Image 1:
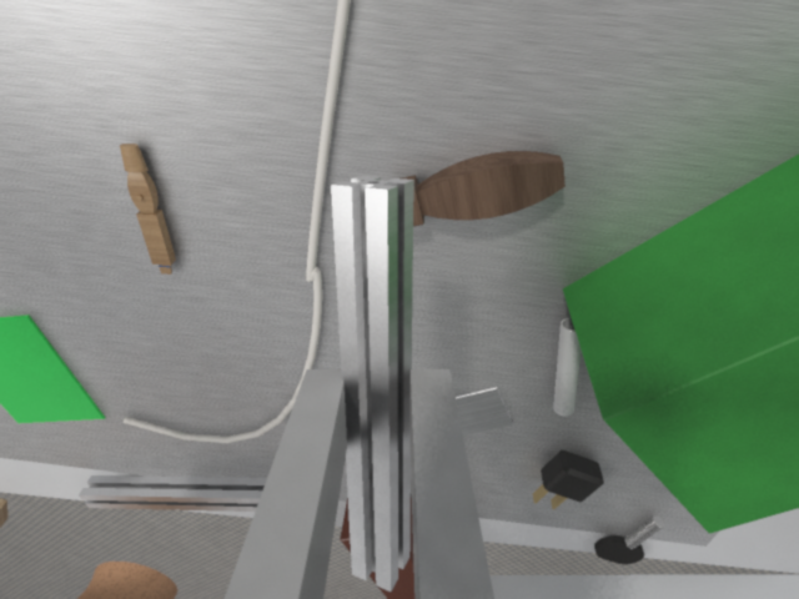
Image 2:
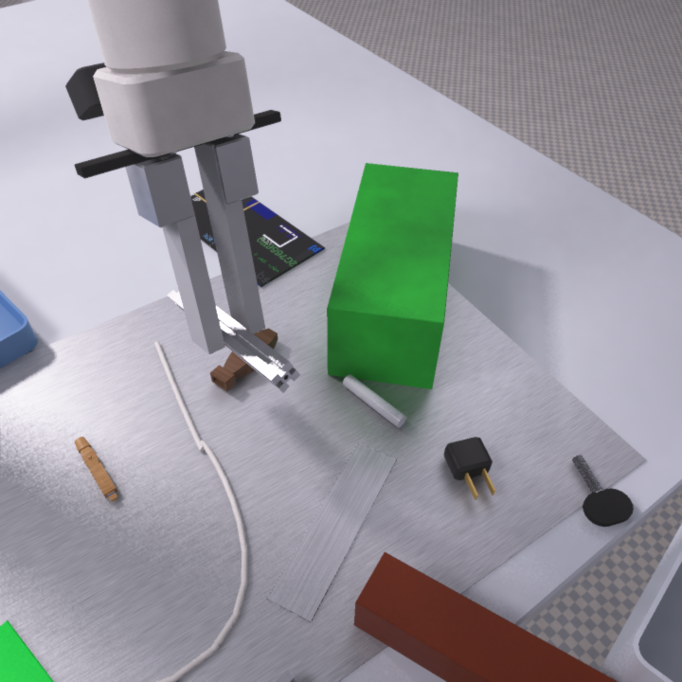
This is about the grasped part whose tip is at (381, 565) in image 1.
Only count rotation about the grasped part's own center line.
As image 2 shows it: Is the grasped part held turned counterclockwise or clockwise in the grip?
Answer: Counterclockwise

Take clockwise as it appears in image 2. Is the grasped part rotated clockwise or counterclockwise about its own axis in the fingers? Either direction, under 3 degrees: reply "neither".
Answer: Counterclockwise
